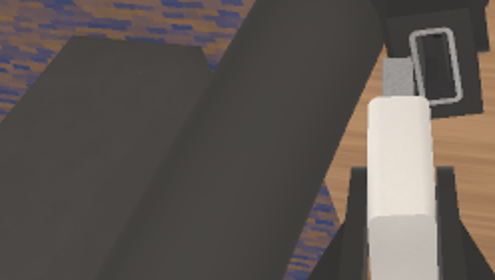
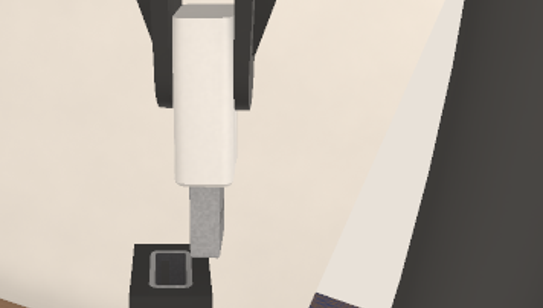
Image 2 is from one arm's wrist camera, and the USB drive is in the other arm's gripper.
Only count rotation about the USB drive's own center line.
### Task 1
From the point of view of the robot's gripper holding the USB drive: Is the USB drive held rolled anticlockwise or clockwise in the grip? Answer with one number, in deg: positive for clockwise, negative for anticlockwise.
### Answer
-2
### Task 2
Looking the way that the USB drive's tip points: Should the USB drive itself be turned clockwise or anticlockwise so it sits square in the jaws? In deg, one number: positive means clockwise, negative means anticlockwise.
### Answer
+2
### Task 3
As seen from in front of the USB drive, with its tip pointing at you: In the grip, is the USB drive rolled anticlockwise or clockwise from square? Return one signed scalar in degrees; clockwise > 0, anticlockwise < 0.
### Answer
+2
